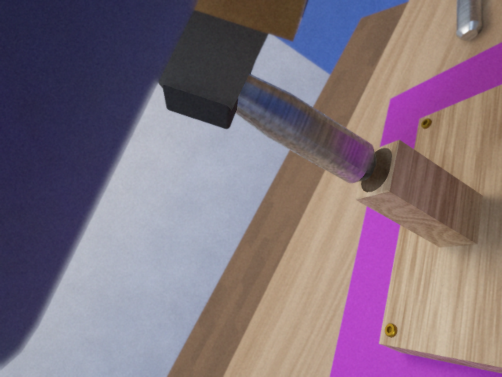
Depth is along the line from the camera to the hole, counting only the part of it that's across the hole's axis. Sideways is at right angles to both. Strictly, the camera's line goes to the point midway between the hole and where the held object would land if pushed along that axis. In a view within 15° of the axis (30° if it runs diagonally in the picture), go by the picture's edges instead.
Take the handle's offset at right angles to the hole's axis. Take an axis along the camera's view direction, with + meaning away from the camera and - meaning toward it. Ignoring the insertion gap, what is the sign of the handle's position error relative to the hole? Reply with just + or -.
+

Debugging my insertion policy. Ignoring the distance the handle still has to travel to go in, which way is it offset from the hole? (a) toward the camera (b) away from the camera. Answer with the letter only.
b

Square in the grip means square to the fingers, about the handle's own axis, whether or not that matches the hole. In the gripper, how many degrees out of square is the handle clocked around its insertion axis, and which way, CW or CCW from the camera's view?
13° CW

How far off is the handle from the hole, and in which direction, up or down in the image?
0.9 mm down

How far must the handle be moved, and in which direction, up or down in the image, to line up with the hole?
0.9 mm up

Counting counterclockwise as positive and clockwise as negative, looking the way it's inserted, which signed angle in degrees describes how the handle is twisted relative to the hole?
-13°

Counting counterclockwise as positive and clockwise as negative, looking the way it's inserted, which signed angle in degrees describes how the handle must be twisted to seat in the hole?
13°
